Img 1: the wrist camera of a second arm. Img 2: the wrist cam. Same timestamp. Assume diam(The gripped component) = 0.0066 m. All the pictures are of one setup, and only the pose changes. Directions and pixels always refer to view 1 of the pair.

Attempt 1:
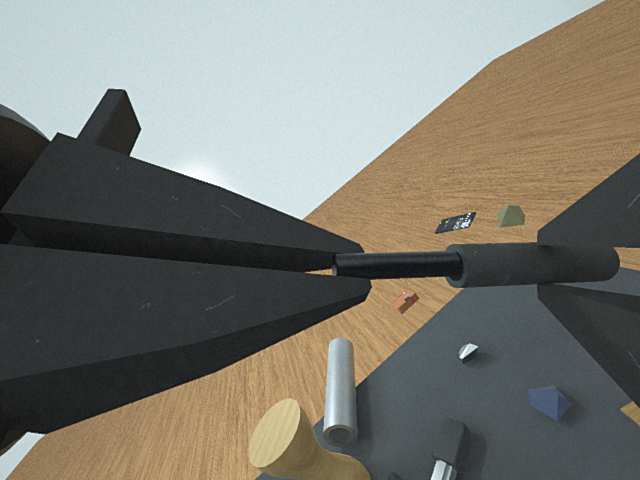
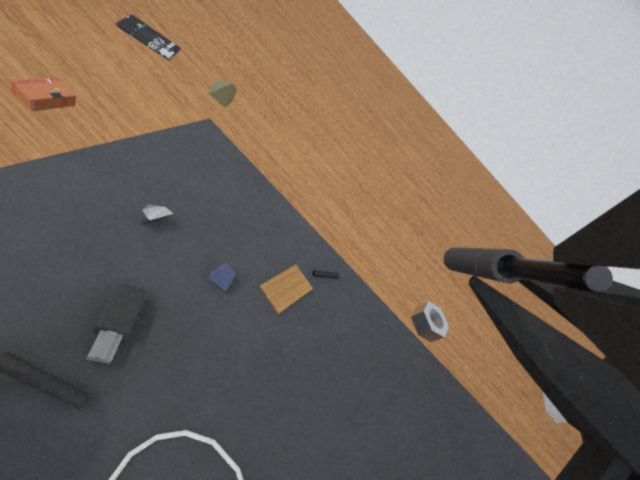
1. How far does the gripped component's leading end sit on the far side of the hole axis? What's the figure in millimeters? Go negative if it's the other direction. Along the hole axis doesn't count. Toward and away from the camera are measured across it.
-1.4
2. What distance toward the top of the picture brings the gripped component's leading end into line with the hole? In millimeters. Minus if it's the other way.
-0.6
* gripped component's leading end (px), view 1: (453, 263)
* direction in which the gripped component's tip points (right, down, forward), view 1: [0.99, -0.02, 0.15]

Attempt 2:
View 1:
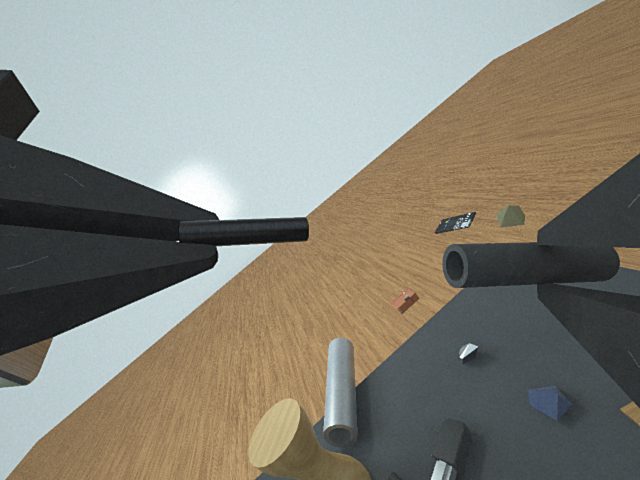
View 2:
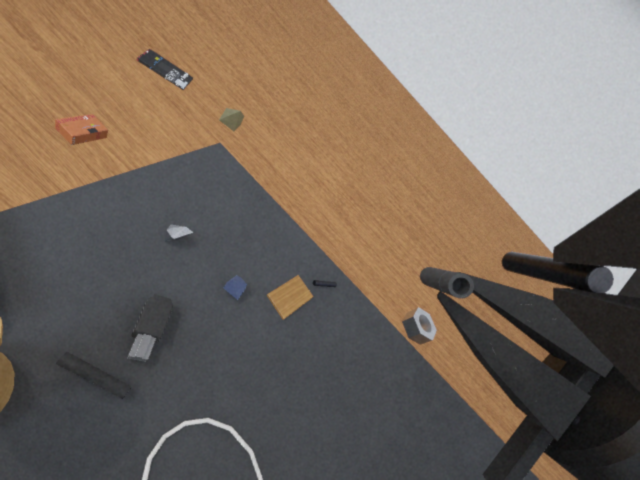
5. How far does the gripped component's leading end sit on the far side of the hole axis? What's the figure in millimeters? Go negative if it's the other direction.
7.5
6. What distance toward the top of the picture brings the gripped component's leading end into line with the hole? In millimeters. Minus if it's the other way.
-10.6
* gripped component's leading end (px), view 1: (306, 229)
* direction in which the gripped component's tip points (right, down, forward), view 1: [0.97, -0.05, 0.24]

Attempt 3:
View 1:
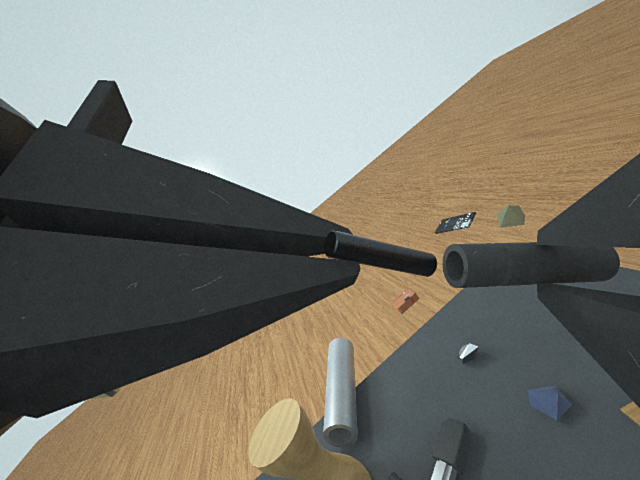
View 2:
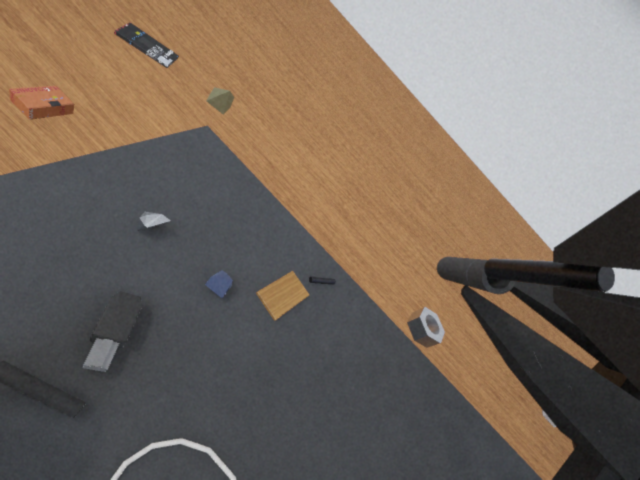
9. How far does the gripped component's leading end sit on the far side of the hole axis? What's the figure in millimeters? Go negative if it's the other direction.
5.7
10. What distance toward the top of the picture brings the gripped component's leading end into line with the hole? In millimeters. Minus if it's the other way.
-0.5
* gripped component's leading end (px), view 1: (428, 265)
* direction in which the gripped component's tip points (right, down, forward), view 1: [0.89, 0.19, 0.41]
